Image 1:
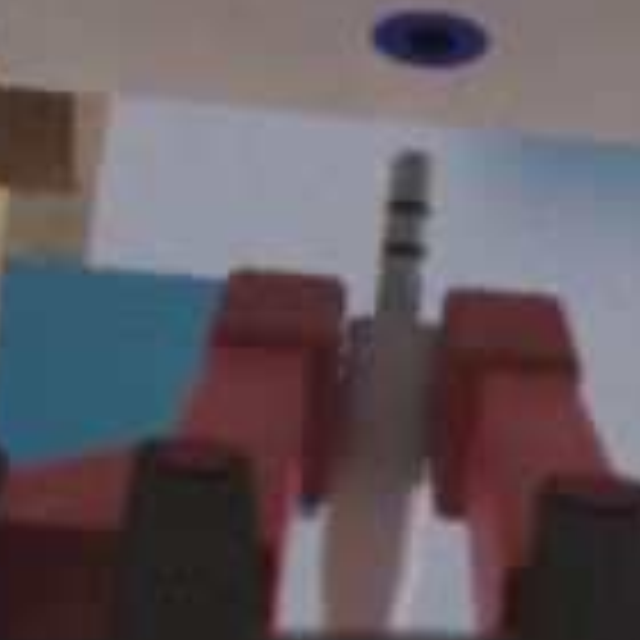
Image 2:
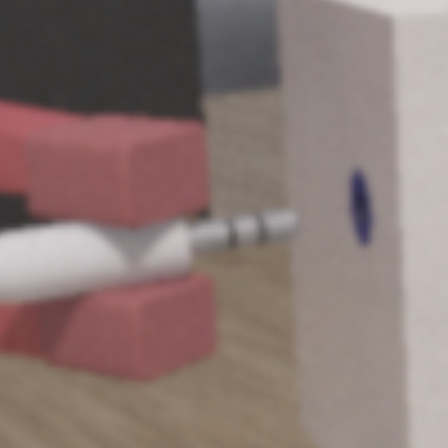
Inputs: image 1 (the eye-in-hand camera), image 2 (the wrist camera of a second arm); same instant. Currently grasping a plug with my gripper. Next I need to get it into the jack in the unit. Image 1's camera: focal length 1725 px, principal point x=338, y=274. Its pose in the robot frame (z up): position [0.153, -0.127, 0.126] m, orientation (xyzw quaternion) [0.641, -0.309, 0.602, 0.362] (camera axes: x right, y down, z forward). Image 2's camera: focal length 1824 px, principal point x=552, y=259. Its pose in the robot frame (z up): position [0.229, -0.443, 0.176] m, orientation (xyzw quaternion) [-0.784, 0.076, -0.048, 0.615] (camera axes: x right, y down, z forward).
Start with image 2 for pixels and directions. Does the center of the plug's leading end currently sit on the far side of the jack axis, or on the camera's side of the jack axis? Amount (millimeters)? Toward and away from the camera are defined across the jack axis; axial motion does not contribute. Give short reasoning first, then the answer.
Image 2: leading end at x=296, y=223, jack at x=361, y=207
Image 1: leading end at x=414, y=155, jack at x=430, y=40
Let g be the gap along the axis, d the offset away from image 2's camera, and s the offset downward in image 2
s ≈ 1.0 mm
In image 2 it looks 7.6 mm out along the axis: 0.96 g + 0.28 d = 7.6
In image 1 it looks 9.1 mm out along the axis: 0.88 g - 0.47 d + 0.09 s = 9.1
Solving: g = 8.7 mm, d = -2.8 mm
Final answer: camera's side, 2.8 mm
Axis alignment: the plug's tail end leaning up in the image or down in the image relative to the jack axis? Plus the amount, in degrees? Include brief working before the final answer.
Leading end at x=296, y=223
30 mm back along its center line: x=34, y=264
If it were straight, that would be at x=28, y=251
The difference has a component of 13.7 px down in the image
At about 9.25 px/mm, that's 13.7 / 9.25 = 1.5 mm
Its tail end leans asin(1.5 / 30) = 3° that way, so its leading end points up in the image
Final answer: down, 3°
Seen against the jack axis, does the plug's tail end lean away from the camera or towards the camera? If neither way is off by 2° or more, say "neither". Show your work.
If it were straight, the plug would be seen about 76° from end-on
It's seen about 70° from end-on
Its tail end leans 76 - 70 = 6° towards the camera, so its leading end points away from the camera
Final answer: towards
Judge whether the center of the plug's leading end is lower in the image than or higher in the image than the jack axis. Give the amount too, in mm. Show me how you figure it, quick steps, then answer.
Leading end at x=296, y=223, jack at x=361, y=207
Gap along the axis ≈ 8.7 mm
Pushed straight in, it lands at x=369, y=215
Its miss has a component of 8.8 px down in the image
Scale that way ≈ 8.51 px/mm
Offset = 8.8 / 8.51 = 1.0 mm
Final answer: lower, 1.0 mm
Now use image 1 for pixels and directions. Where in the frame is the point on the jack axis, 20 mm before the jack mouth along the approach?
x=410, y=274
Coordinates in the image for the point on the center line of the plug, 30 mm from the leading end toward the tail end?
x=371, y=533
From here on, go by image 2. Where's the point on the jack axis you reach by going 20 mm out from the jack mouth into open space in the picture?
x=193, y=225
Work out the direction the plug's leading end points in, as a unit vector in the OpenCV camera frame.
[0.87, -0.16, 0.46]
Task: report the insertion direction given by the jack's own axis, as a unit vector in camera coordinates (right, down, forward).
[0.92, -0.11, 0.37]
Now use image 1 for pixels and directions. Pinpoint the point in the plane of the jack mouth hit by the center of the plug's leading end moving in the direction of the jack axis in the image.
x=422, y=57
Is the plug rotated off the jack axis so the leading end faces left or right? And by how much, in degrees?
right, 2°
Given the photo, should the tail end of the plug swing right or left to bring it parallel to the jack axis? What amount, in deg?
right, 2°
